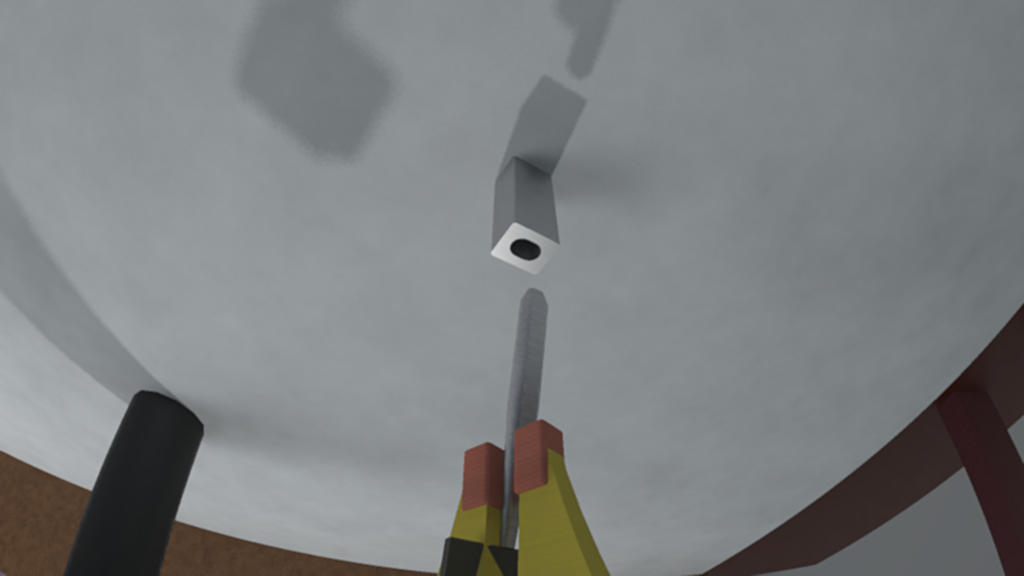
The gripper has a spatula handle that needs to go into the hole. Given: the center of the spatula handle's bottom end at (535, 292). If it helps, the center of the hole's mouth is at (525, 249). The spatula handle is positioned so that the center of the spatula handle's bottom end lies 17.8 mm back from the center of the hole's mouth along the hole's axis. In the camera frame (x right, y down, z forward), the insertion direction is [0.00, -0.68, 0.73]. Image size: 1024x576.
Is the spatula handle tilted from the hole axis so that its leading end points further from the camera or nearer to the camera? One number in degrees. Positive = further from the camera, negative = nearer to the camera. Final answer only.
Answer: -11
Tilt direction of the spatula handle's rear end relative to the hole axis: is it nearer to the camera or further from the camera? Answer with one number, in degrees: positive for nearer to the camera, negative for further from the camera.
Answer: -11
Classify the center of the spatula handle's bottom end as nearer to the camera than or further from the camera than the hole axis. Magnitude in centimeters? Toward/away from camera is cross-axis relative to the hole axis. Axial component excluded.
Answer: 0.16 cm further
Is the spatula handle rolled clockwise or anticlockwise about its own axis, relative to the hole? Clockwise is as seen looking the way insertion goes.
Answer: Clockwise
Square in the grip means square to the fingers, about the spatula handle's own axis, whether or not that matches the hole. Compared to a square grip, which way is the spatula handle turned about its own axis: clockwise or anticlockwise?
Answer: Anticlockwise
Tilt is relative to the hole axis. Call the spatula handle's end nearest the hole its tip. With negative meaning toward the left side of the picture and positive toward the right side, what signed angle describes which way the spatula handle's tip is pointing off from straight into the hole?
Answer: +7°
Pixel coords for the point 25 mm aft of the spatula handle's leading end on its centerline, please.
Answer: (527, 371)
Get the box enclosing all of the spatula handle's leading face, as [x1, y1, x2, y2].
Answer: [527, 287, 543, 297]
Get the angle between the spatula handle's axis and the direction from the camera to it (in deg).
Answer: 55
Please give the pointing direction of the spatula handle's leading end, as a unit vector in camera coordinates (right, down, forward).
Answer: [0.11, -0.81, 0.58]
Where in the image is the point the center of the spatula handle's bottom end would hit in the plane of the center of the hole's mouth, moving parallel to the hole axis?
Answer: (533, 253)
